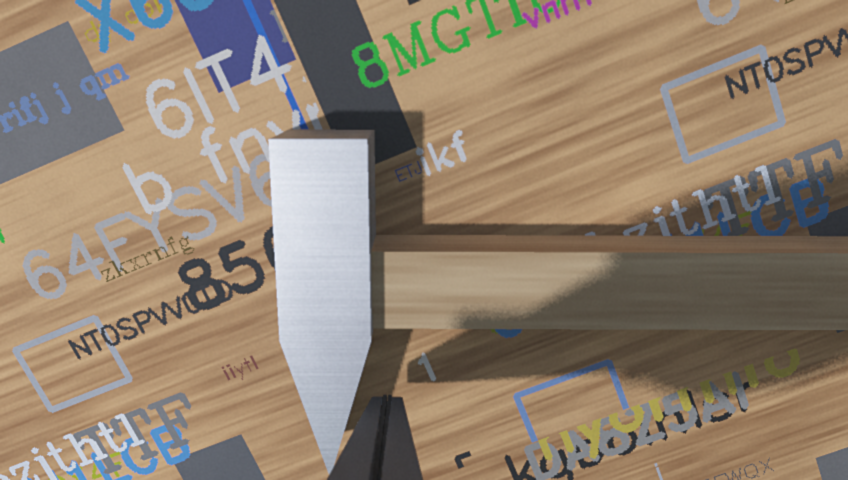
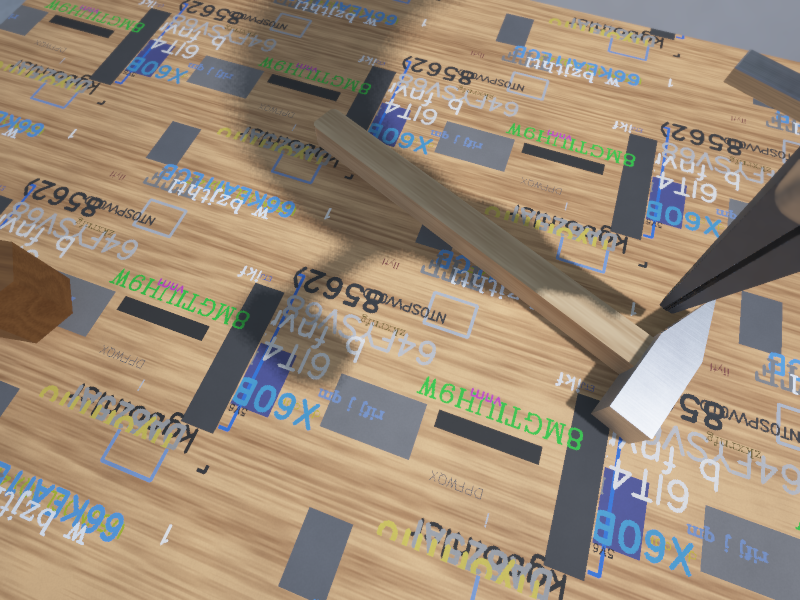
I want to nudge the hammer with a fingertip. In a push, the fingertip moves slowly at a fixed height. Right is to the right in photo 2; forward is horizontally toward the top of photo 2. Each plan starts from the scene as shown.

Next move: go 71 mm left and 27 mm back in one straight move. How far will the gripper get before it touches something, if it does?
About 22 mm

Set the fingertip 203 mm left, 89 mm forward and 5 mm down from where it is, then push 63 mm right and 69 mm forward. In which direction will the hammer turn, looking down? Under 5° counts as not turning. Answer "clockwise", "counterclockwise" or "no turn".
clockwise

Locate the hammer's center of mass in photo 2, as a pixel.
(621, 348)

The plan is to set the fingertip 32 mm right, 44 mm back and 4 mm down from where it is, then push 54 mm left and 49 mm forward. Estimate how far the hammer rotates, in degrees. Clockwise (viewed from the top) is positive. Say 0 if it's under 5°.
-37
